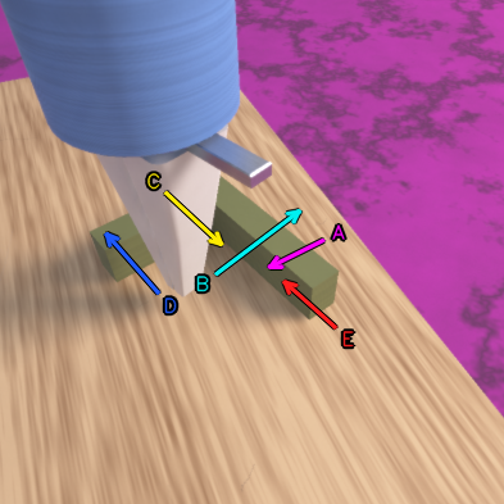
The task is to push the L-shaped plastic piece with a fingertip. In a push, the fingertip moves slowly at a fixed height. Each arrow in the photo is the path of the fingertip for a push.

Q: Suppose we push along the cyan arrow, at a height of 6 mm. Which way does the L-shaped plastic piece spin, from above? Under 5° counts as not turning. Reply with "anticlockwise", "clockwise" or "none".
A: anticlockwise
